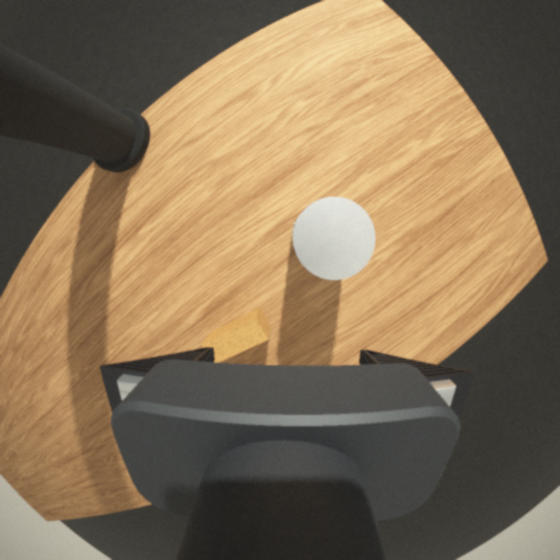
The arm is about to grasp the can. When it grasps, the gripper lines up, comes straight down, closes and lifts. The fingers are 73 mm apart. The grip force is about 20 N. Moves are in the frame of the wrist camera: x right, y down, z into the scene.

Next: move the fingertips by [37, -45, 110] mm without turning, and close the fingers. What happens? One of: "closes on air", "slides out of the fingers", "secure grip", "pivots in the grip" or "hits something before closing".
slides out of the fingers

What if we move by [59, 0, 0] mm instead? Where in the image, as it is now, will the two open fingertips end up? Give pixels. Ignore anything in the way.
[331, 354] and [456, 348]

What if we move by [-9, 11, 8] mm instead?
[203, 369] and [338, 372]
